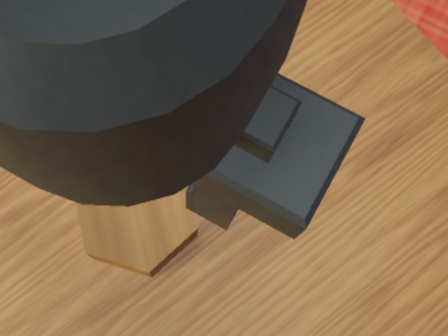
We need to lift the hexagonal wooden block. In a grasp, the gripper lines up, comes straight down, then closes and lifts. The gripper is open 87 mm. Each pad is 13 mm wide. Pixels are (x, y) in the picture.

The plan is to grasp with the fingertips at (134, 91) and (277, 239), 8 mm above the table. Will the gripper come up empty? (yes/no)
yes
